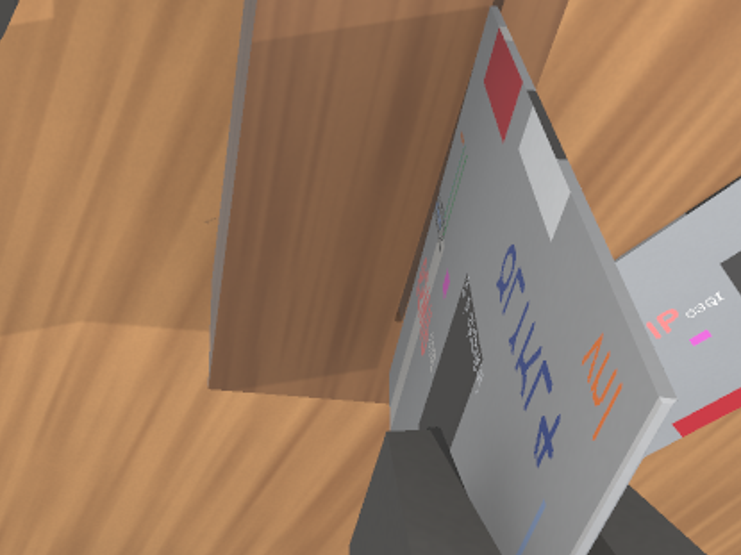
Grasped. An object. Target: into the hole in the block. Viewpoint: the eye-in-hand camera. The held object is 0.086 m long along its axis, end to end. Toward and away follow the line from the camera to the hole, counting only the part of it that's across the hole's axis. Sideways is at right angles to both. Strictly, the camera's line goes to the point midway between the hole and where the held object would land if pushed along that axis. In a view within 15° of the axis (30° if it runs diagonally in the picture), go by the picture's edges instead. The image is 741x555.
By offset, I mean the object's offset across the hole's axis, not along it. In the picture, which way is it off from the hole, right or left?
left
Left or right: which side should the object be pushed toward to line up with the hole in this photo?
right
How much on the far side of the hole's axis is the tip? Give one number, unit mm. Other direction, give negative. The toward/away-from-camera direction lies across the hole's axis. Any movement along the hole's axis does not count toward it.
+7.3
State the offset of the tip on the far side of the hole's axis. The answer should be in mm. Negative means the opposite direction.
+7.3
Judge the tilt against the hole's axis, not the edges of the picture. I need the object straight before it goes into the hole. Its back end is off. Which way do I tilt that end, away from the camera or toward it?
Away from the camera.
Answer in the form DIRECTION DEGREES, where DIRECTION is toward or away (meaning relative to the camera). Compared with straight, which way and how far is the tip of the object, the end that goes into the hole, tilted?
away 6
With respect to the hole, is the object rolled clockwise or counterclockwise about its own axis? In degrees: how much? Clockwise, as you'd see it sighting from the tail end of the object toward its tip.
2 degrees counterclockwise
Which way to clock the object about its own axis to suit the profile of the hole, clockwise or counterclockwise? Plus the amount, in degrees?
2 degrees clockwise
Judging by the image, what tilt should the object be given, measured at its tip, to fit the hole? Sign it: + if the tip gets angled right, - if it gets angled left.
-4°
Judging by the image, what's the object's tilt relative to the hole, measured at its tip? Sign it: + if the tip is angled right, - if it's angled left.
4°
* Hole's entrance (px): [450, 154]
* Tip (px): [434, 219]
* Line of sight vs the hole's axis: 26 degrees
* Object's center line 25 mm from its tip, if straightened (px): [467, 311]
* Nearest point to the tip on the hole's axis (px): [452, 158]
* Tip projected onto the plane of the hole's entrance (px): [433, 214]
